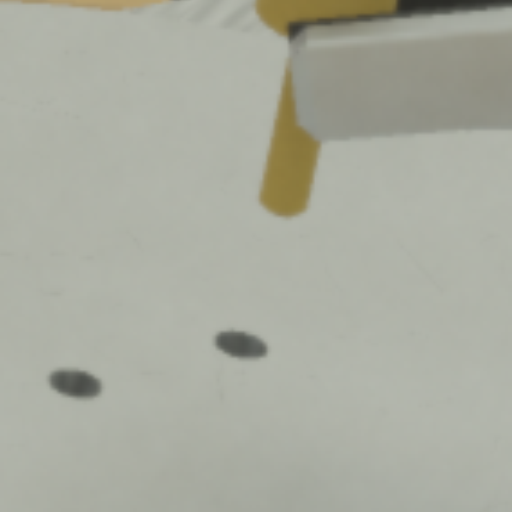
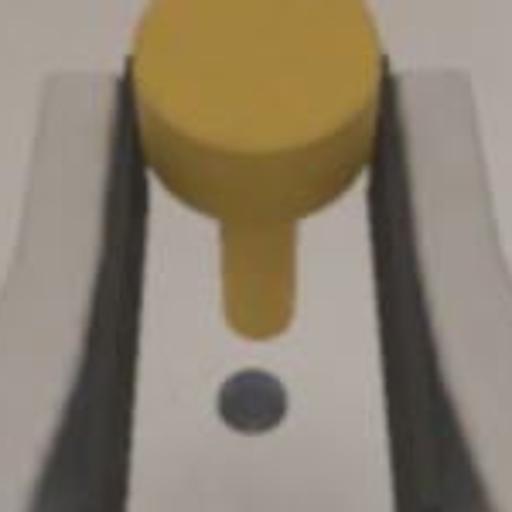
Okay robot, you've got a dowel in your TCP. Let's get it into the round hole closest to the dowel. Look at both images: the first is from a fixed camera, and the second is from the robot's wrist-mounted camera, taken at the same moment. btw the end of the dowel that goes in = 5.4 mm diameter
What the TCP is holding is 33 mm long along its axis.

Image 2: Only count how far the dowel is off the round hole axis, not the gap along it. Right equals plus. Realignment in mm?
-1 mm

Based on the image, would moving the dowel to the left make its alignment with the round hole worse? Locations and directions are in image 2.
No

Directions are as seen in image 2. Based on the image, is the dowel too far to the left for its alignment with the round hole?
No

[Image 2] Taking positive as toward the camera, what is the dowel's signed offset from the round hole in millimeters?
+1 mm
